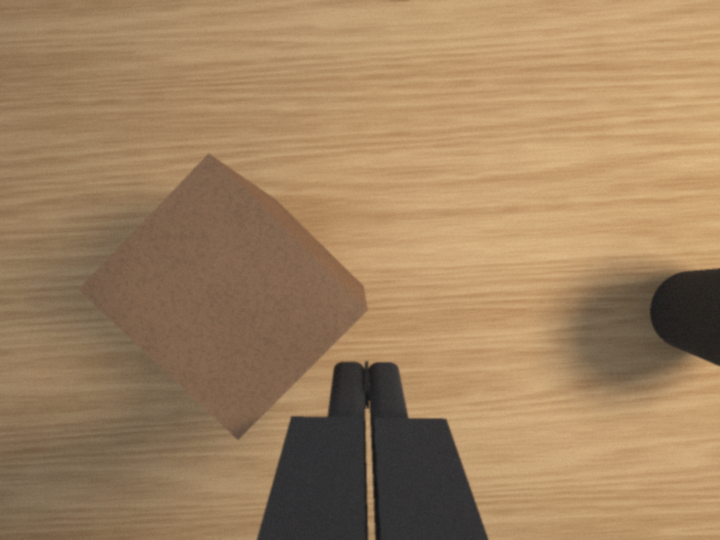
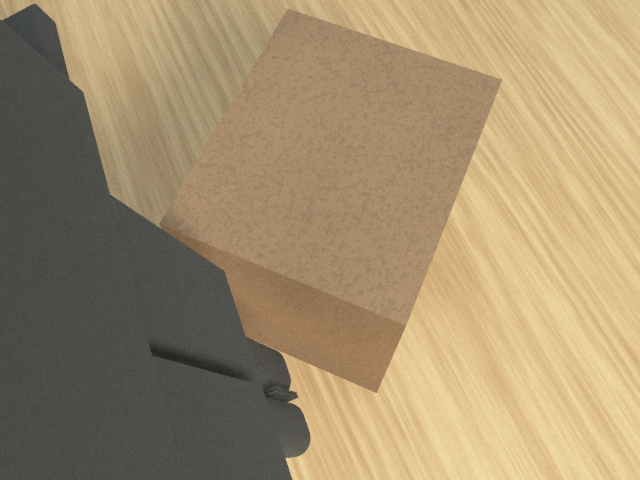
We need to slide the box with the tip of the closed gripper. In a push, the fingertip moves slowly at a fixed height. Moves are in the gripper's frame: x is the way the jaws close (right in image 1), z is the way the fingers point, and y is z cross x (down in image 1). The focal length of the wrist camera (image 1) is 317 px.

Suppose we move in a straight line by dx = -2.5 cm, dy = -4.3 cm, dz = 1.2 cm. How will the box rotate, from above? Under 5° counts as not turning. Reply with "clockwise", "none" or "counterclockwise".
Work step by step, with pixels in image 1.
The push goes from [366, 369] to [310, 267].
In image 1, it goes mostly up.
The center of mass is at [262, 287]. Projected to the push's height, it's at [253, 289].
The push's line passes right of the center of mass.
Pushing up, right of the center of mass, turns it counterclockwise.
Answer: counterclockwise
